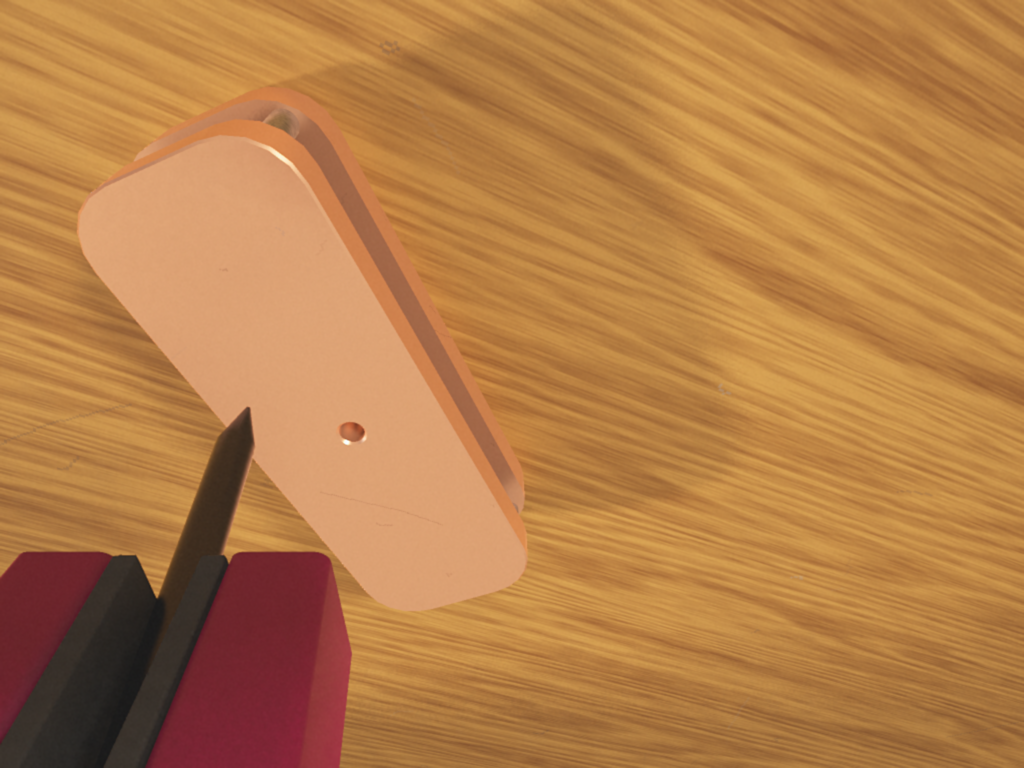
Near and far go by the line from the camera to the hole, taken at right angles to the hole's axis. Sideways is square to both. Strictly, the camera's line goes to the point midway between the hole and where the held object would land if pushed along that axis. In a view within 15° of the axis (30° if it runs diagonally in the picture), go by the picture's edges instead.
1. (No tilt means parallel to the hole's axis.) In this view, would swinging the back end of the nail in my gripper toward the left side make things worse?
No
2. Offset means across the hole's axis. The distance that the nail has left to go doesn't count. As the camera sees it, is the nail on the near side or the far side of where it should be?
the near side
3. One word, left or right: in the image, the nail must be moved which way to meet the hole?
right
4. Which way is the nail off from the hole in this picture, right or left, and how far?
Left, 14.7 mm
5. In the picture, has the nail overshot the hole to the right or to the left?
It has overshot to the left.
